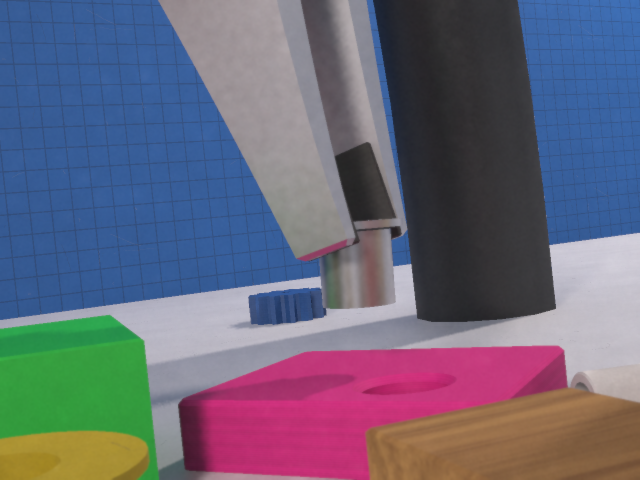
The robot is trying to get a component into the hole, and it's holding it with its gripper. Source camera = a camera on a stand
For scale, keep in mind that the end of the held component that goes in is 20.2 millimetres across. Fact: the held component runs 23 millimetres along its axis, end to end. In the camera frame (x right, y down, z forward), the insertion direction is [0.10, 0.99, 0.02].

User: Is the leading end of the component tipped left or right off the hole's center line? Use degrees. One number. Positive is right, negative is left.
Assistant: -1.5

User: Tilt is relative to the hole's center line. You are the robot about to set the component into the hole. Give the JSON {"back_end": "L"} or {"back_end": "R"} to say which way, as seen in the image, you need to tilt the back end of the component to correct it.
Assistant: {"back_end": "L"}

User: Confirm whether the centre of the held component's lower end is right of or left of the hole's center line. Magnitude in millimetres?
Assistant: 9.5 mm left

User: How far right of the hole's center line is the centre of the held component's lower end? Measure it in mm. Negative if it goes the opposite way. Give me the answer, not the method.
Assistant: -9.5

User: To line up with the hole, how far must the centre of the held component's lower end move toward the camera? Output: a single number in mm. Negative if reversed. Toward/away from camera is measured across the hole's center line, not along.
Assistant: 26.3

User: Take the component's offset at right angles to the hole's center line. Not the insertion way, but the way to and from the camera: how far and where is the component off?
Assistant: 26.3 mm too far from the camera

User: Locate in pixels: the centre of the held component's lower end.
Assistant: (359, 304)

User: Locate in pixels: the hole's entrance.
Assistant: (404, 383)

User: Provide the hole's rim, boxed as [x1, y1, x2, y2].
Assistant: [359, 374, 448, 392]

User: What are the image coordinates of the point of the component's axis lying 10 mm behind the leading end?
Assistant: (356, 268)

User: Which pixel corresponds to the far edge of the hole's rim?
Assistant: (402, 374)

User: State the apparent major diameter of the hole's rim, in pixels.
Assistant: 89

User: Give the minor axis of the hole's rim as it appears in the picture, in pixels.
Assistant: 17

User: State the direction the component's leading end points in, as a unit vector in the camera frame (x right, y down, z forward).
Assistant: [0.08, 1.00, 0.02]

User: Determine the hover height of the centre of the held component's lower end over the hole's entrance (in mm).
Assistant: 17.8

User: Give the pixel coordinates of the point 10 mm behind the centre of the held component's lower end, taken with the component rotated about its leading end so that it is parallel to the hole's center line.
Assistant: (355, 268)

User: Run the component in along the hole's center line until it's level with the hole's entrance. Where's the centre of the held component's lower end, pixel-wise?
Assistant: (365, 368)
